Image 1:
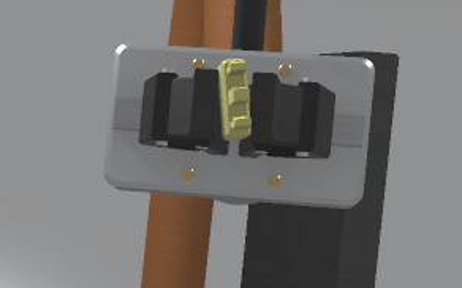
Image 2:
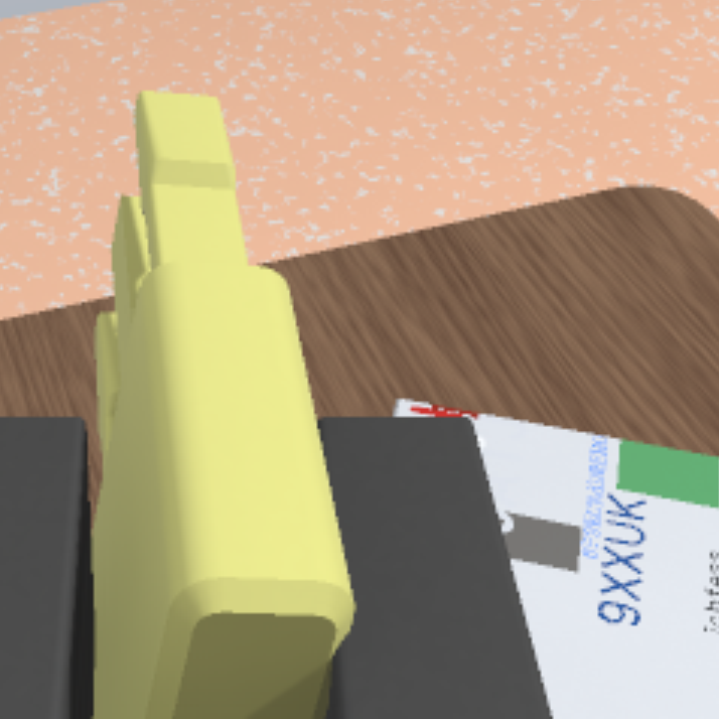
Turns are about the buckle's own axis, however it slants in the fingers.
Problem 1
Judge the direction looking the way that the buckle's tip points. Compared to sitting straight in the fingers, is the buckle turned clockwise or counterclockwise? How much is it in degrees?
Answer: clockwise, 9 degrees
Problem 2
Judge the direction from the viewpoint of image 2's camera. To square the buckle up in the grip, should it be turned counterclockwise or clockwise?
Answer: counterclockwise
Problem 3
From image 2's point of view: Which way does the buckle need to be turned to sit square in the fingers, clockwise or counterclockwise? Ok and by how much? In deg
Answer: counterclockwise, 9 degrees
